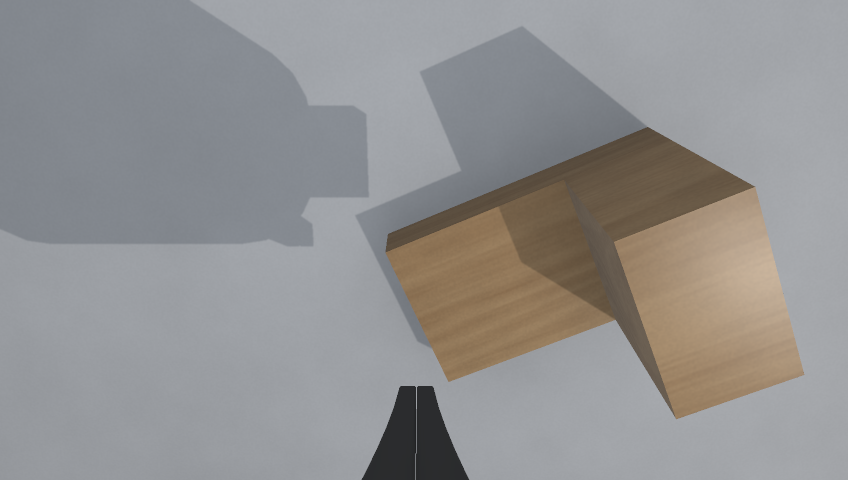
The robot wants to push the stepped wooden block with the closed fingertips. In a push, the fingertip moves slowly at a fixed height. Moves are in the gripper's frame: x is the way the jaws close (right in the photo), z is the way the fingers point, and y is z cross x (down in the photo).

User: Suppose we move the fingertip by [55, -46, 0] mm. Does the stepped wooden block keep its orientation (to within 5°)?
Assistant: No.

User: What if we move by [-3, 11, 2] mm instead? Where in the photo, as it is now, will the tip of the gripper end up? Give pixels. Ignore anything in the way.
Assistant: [404, 431]

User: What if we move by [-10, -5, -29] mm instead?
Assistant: [362, 465]

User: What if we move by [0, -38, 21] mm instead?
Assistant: [416, 213]

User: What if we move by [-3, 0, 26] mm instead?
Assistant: [406, 340]

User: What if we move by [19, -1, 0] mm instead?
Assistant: [499, 392]
